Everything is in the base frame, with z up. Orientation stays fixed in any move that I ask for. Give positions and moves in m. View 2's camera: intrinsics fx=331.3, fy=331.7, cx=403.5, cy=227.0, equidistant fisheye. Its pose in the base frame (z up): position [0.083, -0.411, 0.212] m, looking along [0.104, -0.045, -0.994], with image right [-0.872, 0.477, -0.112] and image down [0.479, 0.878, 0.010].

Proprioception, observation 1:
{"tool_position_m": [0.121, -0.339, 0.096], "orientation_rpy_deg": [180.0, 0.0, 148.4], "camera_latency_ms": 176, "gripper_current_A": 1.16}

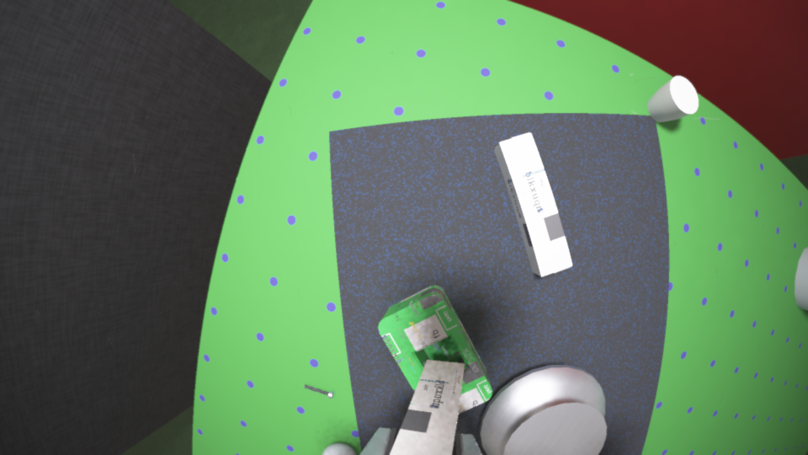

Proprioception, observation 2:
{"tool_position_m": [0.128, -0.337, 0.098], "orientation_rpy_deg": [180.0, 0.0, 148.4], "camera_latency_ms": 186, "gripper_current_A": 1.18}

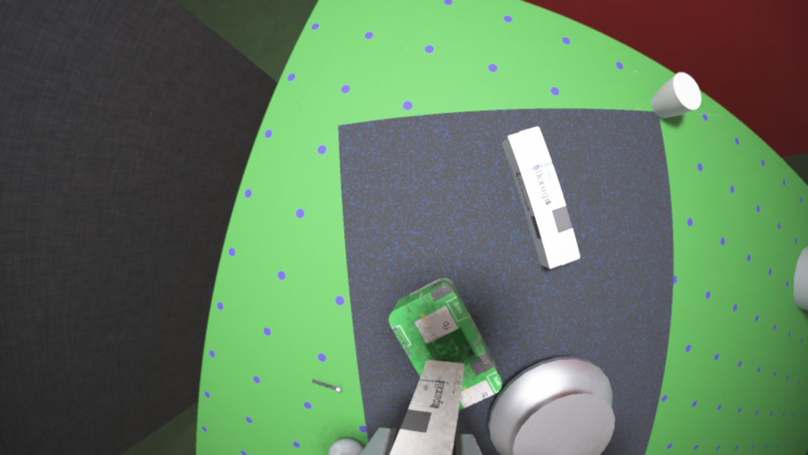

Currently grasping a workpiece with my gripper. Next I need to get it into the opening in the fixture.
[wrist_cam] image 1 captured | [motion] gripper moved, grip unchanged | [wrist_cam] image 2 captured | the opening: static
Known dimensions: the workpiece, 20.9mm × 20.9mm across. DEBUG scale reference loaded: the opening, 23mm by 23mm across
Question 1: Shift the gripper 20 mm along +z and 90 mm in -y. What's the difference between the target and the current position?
[0.000, -0.090, 0.020]
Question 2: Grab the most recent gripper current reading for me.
1.18 A
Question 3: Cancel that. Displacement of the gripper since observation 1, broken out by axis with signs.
[0.007, 0.002, 0.002]
